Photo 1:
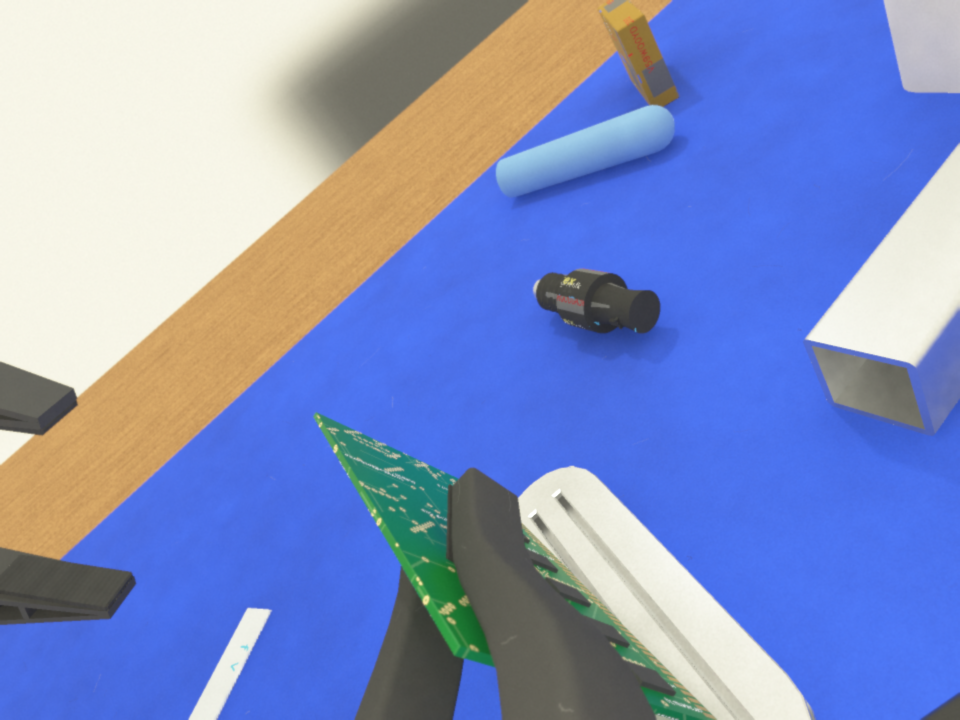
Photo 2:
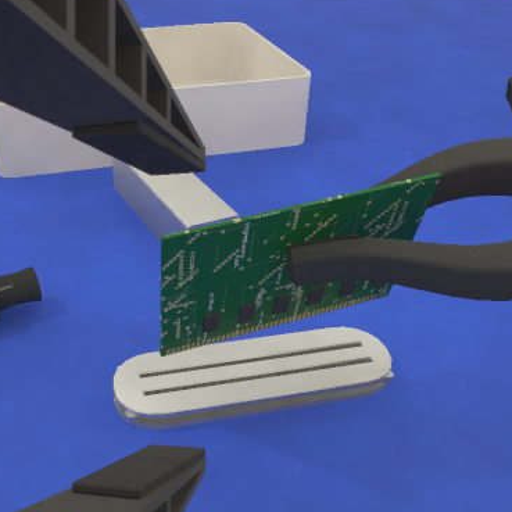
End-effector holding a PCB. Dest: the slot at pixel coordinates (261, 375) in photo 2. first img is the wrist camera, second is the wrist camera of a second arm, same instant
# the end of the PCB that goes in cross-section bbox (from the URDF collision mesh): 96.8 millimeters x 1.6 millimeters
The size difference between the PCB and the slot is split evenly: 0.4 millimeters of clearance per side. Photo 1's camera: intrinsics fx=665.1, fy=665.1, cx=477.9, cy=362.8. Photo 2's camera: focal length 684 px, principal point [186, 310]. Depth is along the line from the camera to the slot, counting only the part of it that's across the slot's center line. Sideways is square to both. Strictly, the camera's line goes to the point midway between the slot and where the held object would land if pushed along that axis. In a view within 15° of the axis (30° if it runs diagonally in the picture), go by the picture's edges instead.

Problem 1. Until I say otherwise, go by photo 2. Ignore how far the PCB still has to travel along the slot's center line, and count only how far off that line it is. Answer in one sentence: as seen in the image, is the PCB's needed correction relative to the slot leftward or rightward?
Its needed correction is leftward.
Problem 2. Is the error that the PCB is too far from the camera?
Yes
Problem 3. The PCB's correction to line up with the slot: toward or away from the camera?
Toward
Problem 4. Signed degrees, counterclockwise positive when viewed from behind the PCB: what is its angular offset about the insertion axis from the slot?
+7
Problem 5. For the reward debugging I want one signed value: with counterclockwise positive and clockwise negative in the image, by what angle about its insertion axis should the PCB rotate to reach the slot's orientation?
-7°
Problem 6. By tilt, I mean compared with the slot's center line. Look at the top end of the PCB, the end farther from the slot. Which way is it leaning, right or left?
Right
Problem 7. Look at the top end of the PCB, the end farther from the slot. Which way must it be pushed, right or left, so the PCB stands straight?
Left
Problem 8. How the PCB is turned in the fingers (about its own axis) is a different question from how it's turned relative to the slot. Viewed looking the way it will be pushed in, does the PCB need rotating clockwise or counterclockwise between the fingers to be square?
clockwise
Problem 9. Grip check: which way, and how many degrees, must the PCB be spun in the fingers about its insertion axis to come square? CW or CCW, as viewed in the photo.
CW 19°
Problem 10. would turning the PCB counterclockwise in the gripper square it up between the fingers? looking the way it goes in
no
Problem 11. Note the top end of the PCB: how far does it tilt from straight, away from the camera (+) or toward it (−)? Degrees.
-17°
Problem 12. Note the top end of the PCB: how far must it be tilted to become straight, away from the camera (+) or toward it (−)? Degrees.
17°
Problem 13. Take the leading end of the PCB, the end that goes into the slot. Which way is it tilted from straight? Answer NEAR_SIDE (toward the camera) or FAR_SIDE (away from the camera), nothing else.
FAR_SIDE
